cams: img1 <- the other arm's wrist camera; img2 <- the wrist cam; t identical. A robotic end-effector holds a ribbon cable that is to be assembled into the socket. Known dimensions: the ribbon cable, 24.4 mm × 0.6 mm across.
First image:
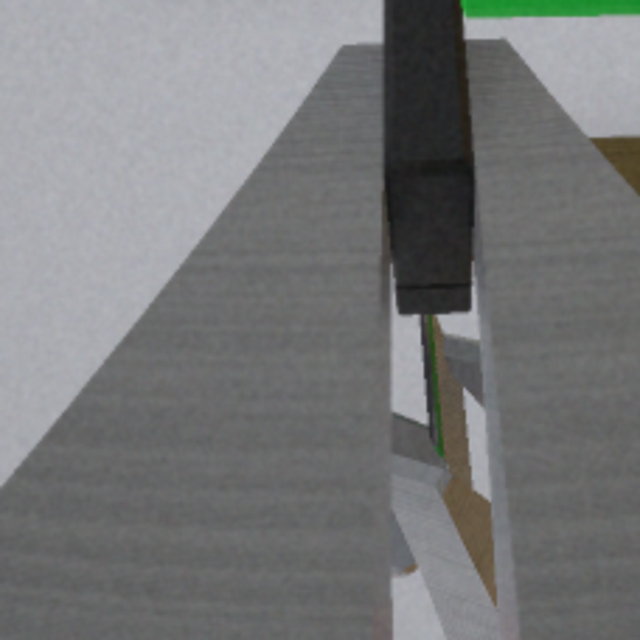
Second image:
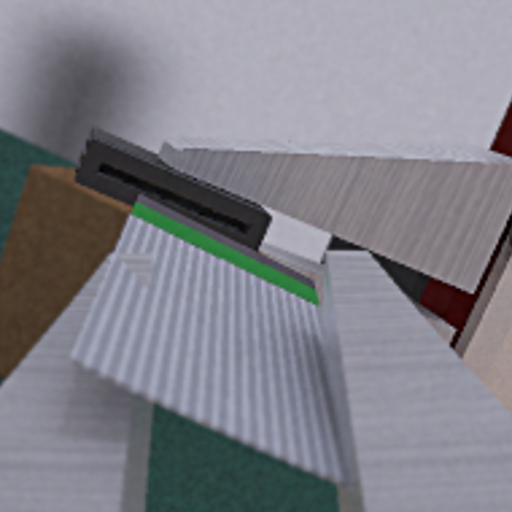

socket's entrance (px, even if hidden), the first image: (429, 186)
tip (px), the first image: (424, 349)
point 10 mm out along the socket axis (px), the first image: (431, 237)
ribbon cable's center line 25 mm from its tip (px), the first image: (448, 406)
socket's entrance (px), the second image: (174, 199)
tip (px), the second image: (226, 239)
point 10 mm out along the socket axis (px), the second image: (179, 210)
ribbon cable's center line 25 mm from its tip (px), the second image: (224, 306)
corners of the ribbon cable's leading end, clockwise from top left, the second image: (142, 195), (310, 278), (308, 282), (140, 199)
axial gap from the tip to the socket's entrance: 31 mm
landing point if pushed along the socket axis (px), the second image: (201, 200)
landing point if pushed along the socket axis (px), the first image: (416, 217)
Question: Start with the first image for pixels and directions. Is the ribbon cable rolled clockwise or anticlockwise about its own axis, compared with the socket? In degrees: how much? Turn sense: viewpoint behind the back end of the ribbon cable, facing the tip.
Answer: 2° clockwise
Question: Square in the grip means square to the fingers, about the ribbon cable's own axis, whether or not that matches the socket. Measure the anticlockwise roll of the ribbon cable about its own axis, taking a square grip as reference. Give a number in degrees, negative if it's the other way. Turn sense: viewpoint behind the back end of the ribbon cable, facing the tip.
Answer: -28
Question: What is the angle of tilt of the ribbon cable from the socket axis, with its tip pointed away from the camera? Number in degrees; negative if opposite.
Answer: -5
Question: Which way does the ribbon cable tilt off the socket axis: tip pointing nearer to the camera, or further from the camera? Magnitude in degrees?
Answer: 5° nearer
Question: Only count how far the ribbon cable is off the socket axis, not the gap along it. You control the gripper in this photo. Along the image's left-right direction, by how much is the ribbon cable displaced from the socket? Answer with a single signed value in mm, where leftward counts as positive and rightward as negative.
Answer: +1 mm
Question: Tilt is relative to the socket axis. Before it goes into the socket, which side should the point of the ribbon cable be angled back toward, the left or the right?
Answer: It should be angled back toward the right.
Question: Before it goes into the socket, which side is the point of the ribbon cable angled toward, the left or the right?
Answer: It's angled toward the left.
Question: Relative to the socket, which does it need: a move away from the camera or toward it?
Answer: away
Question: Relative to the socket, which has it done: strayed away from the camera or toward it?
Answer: toward
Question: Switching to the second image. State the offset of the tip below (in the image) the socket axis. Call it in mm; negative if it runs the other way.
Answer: 0
